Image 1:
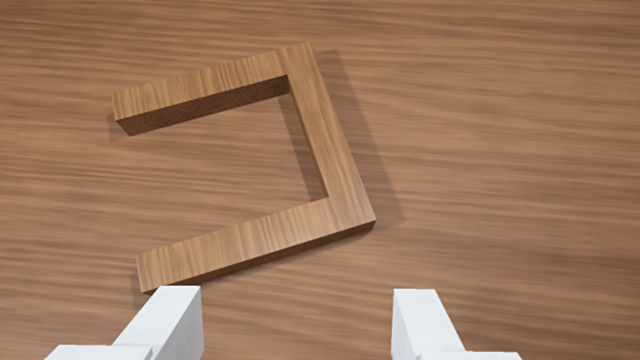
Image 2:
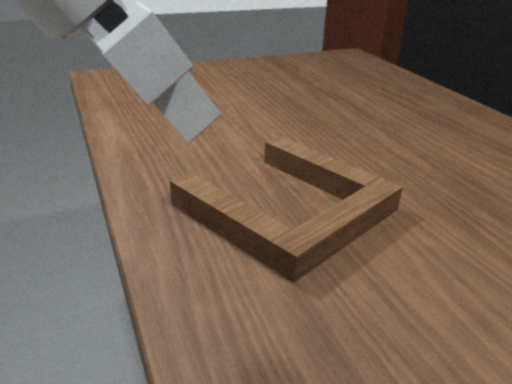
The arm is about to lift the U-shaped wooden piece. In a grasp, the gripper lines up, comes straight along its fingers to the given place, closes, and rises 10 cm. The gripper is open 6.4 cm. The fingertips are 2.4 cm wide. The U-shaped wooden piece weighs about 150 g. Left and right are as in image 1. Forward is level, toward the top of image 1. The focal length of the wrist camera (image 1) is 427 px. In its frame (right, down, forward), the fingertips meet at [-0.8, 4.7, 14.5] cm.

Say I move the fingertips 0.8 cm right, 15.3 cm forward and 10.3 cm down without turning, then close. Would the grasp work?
No.
